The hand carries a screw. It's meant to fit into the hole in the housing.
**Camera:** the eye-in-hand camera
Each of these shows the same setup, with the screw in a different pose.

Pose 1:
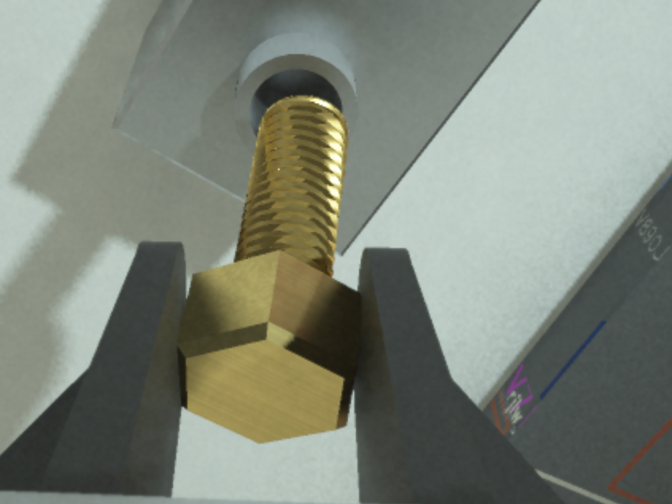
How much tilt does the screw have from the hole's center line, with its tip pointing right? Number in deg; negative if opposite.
7

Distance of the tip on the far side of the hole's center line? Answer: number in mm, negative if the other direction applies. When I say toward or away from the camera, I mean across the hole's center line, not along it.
-1.7

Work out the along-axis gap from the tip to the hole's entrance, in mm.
8.4 mm

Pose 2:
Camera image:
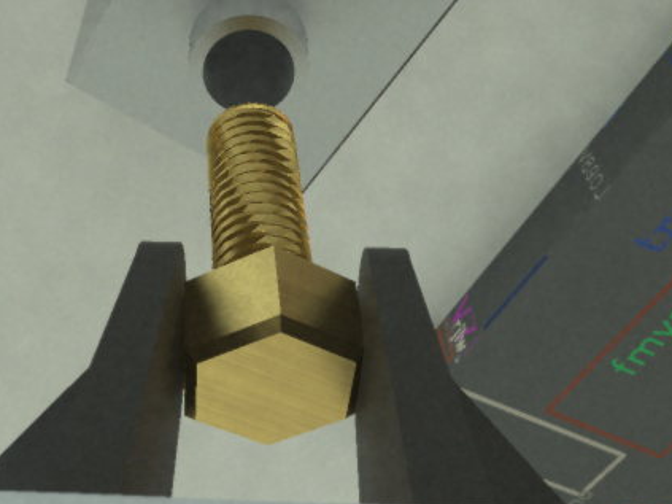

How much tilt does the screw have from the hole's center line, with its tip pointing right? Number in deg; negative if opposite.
-3

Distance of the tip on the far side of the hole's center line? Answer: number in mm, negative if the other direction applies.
1.6

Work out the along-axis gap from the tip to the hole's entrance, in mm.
12.2 mm

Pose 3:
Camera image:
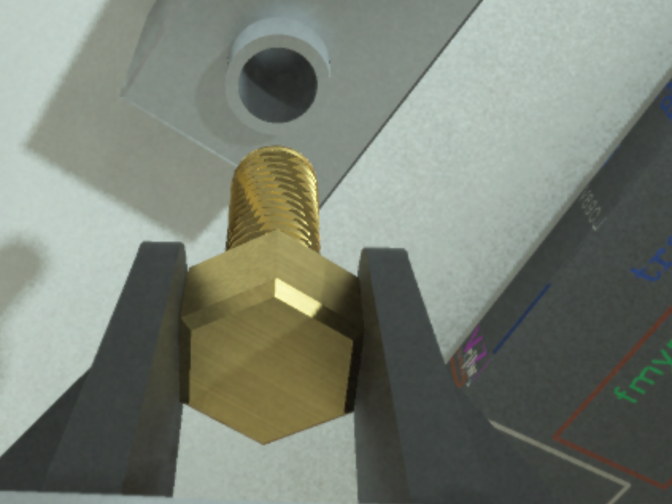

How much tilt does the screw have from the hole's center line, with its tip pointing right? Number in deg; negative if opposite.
0

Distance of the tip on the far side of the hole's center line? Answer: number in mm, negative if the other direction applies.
0.0

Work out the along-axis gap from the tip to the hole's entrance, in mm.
29.8 mm
